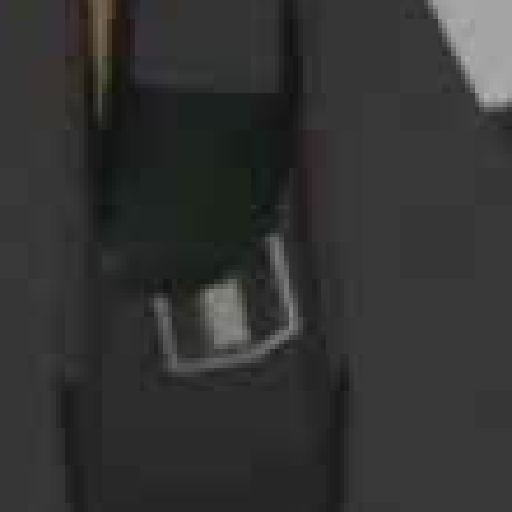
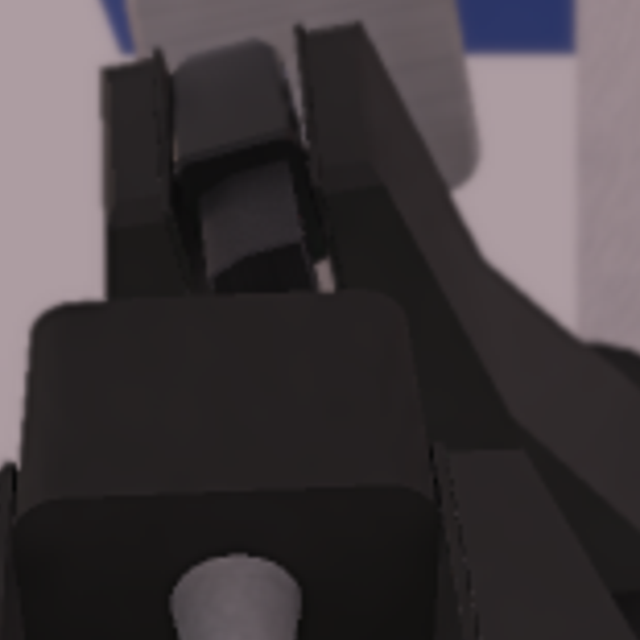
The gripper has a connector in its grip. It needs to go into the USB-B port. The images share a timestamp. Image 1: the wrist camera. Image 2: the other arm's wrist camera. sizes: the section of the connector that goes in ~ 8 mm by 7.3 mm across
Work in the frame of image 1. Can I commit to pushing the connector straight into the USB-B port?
Not yet. Tilt the connector's rear end 3° to the left and 3° further from the camera, pivoting on its leading end. Twist it 13° anticlockwise, as seen from its rear end. Shift the connector 3 mm to the right. Then push it straight in.
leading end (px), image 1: [174, 237]
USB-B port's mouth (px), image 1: [223, 294]
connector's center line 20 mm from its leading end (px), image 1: [192, 113]
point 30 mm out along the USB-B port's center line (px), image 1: [232, 93]
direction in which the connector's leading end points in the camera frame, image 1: [-0.05, 0.45, 0.89]
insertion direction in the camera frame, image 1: [0.00, 0.50, 0.87]
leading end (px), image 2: [266, 296]
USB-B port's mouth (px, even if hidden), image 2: [226, 389]
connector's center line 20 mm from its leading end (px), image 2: [246, 165]
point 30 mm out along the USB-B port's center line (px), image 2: [216, 158]
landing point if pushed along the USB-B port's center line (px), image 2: [273, 381]
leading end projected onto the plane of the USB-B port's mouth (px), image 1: [175, 296]
